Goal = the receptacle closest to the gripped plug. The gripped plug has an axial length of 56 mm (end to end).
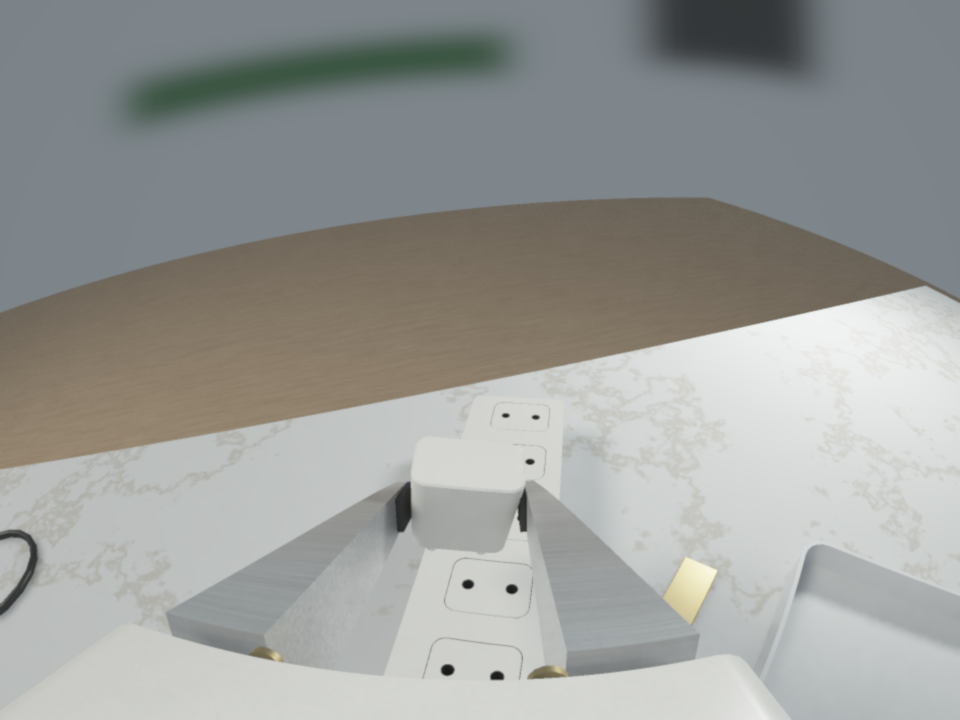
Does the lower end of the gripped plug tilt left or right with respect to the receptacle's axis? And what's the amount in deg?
left, 7.7 degrees
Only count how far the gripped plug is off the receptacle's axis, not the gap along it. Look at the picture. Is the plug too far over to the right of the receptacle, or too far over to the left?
left
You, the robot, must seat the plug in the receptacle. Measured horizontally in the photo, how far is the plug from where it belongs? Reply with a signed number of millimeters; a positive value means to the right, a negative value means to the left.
-12.1 mm
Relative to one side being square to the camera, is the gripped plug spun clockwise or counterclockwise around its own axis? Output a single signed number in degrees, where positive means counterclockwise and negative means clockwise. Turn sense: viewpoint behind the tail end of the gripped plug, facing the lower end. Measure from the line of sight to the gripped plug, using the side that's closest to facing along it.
4.7
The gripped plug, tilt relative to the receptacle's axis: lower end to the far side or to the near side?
far side
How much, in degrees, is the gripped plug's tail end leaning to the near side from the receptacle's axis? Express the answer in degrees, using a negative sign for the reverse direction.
11.4
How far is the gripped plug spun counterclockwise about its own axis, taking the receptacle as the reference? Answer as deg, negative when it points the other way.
8.8
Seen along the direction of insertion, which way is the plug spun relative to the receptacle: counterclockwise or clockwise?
It's spun counterclockwise.
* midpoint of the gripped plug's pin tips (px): (456, 548)
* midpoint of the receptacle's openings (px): (489, 586)
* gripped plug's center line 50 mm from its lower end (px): (467, 475)
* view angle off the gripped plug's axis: 26.8 degrees
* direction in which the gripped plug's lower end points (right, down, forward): [-0.11, 0.76, 0.64]
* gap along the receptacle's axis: 29.1 mm
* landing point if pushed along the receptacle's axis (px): (461, 588)
